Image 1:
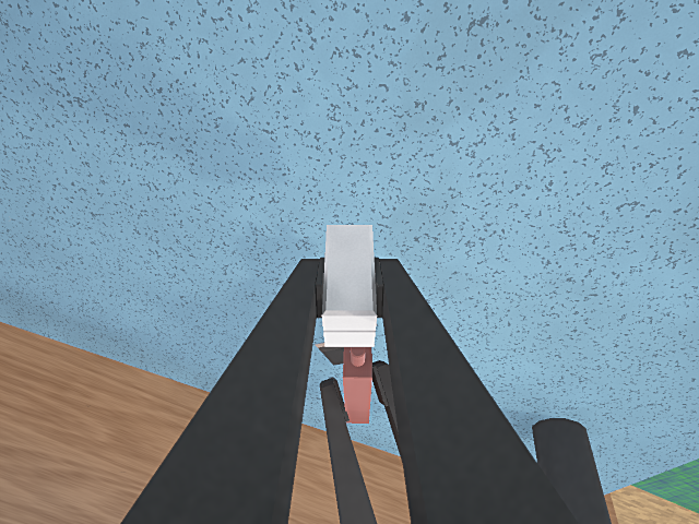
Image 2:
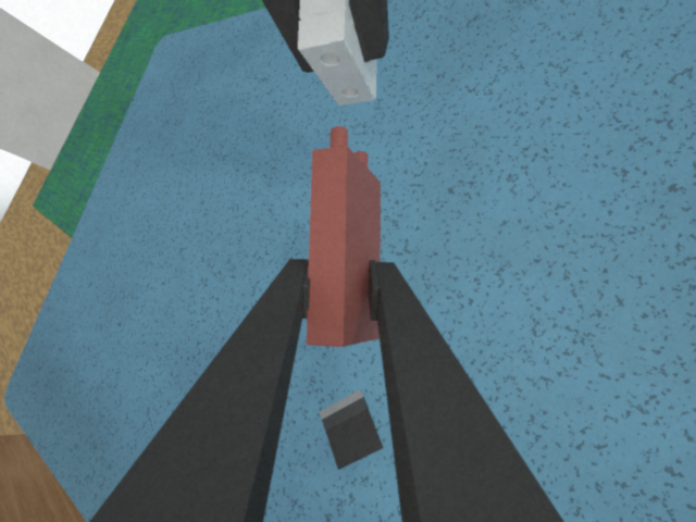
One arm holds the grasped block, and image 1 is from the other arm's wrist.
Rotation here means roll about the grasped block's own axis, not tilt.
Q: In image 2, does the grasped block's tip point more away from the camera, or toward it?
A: Away
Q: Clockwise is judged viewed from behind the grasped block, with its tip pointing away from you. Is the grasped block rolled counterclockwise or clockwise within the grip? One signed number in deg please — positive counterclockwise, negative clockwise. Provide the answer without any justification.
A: 22.7
